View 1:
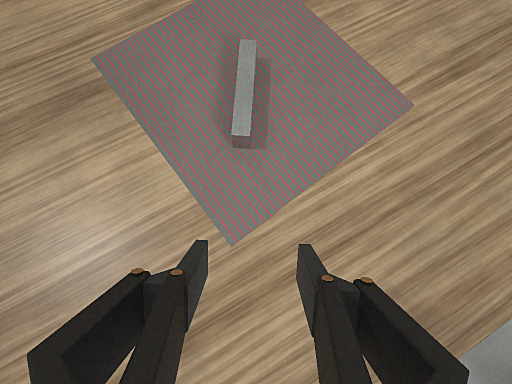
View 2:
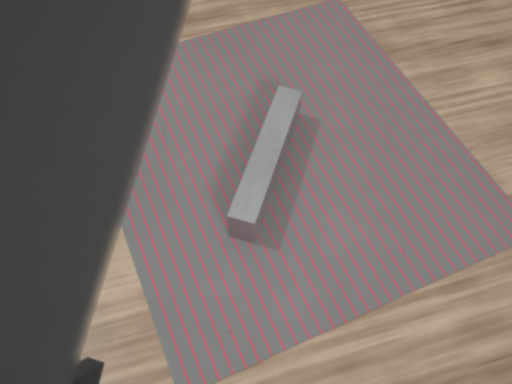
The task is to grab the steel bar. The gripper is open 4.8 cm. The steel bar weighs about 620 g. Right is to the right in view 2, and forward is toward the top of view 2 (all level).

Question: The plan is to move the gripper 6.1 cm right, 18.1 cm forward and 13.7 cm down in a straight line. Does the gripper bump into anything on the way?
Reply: Yes.
